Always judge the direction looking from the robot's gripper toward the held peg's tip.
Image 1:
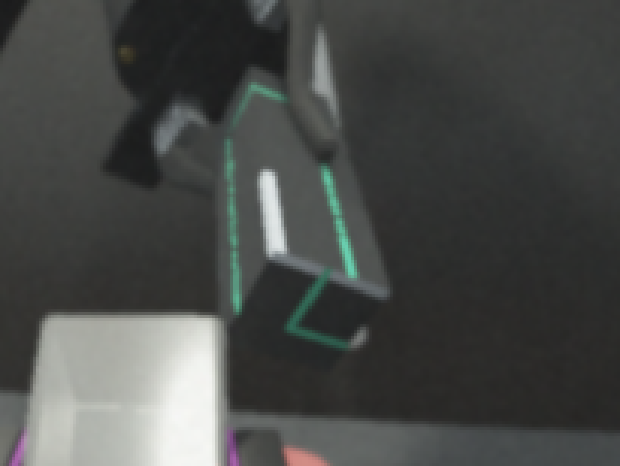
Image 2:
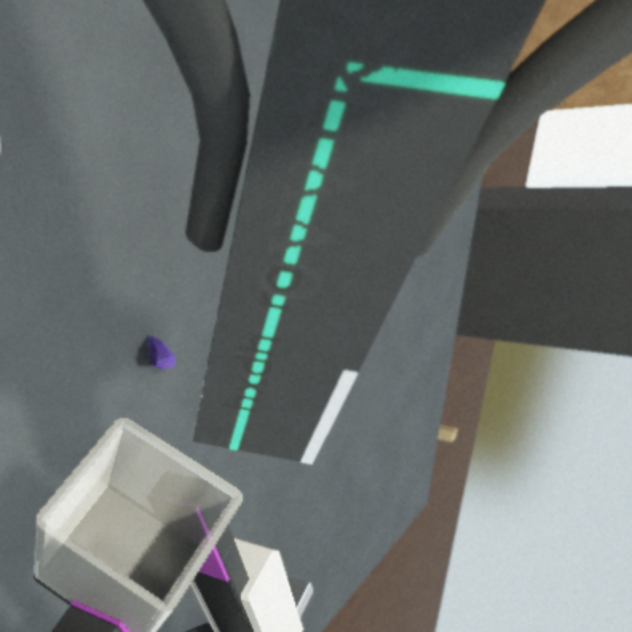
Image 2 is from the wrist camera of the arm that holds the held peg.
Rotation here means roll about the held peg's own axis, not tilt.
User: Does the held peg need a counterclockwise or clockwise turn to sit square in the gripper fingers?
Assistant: counterclockwise
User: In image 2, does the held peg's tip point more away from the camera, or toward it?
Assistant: away
